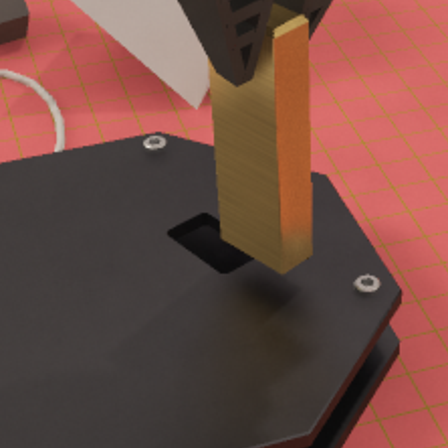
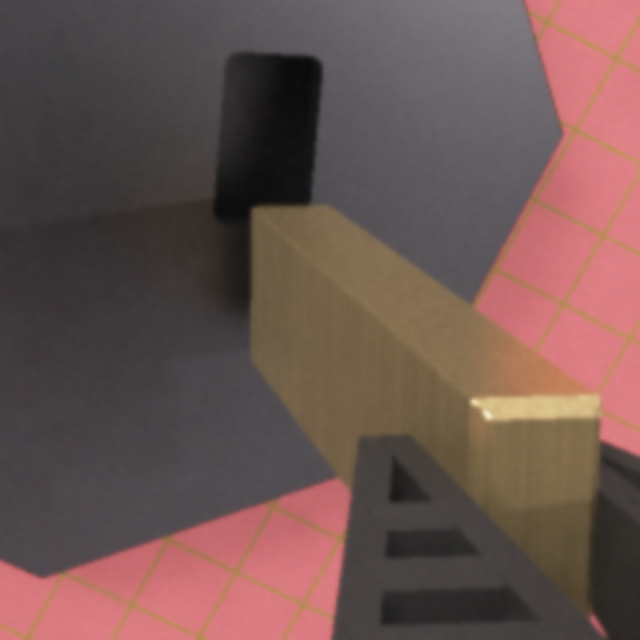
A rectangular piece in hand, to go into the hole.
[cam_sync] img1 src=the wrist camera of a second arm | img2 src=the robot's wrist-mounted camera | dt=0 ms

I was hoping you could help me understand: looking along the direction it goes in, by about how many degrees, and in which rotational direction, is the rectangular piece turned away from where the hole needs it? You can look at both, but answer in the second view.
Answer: 4° counterclockwise
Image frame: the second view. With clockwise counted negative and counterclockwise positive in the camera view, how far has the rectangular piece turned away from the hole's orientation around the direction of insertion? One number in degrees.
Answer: +4°
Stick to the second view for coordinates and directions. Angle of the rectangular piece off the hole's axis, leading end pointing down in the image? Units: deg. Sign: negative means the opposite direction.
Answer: 0
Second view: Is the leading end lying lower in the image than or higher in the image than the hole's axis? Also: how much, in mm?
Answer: lower, 16 mm
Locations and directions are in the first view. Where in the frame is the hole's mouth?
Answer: (214, 242)
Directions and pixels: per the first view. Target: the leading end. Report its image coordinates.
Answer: (266, 250)
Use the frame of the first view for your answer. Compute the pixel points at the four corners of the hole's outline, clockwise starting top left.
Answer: (163, 232), (205, 210), (265, 252), (223, 276)
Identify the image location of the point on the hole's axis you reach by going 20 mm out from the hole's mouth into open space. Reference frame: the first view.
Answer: (208, 169)
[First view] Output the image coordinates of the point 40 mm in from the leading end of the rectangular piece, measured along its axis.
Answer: (259, 91)
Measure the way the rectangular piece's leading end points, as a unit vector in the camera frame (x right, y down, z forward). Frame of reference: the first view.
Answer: [0.00, 0.75, 0.66]
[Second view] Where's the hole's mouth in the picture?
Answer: (267, 140)
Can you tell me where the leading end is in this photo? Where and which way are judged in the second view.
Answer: (288, 281)
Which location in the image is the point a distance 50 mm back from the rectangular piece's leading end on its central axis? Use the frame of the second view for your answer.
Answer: (484, 476)
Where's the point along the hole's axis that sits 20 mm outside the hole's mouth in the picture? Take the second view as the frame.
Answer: (322, 175)
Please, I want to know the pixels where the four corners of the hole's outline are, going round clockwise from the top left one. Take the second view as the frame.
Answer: (225, 51), (324, 56), (308, 228), (211, 224)
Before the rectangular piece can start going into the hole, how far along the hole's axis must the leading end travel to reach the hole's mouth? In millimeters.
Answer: 6 mm
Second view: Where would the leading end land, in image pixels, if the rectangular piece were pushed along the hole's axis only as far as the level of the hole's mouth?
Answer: (273, 267)
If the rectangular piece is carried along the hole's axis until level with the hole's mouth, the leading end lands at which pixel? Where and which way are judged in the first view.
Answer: (267, 270)
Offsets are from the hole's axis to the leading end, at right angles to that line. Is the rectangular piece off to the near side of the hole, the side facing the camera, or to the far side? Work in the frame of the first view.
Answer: near
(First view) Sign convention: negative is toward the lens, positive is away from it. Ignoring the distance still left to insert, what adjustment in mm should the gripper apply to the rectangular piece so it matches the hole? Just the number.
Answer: 12
